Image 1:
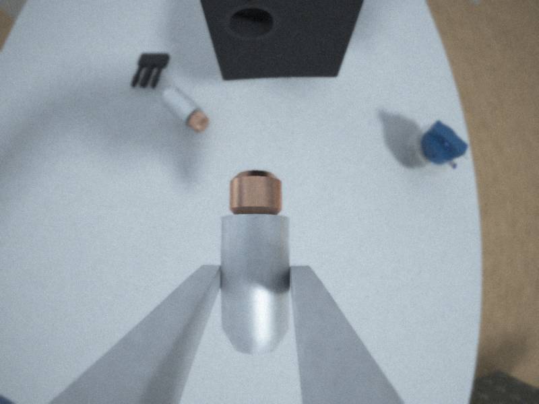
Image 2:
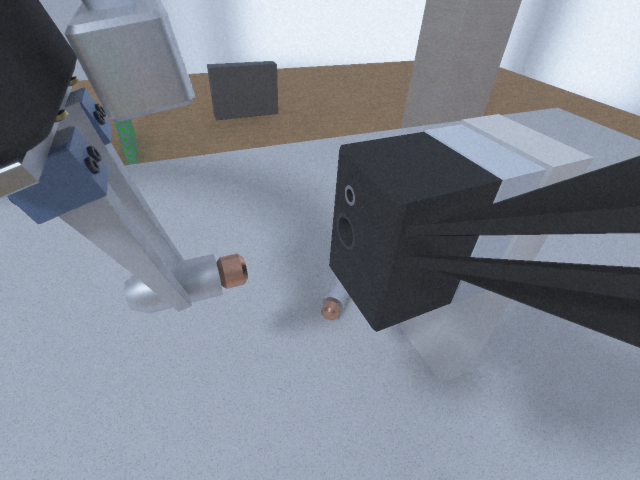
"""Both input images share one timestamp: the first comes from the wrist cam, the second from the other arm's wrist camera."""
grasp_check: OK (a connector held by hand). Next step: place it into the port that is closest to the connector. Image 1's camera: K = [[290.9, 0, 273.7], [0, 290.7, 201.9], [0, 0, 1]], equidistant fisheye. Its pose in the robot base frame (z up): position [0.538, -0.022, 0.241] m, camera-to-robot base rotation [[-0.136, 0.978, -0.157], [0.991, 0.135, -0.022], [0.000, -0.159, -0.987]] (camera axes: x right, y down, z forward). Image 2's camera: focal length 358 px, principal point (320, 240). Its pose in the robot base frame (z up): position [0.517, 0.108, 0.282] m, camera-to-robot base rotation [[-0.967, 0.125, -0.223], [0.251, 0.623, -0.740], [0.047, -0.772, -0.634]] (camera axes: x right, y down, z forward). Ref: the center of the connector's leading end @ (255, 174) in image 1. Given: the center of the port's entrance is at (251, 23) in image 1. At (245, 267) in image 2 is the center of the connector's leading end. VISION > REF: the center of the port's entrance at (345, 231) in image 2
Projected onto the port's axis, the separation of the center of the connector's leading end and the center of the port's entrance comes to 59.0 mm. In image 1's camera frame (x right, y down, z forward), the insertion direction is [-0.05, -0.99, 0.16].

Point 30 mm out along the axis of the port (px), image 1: (252, 86)
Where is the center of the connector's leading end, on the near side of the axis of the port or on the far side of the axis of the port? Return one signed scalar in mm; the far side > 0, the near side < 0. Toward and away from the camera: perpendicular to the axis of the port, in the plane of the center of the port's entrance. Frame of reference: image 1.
7.1
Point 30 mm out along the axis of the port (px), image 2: (296, 244)
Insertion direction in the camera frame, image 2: [0.91, -0.24, 0.35]
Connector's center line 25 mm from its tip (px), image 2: (195, 279)
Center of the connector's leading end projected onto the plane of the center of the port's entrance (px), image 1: (252, 35)
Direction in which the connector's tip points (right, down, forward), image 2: [0.92, -0.21, 0.32]
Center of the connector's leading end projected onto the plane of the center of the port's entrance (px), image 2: (344, 241)
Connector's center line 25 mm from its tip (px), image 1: (255, 252)
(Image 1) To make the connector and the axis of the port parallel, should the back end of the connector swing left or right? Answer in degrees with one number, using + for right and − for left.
3
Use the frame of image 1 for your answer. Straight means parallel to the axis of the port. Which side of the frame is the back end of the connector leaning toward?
Left
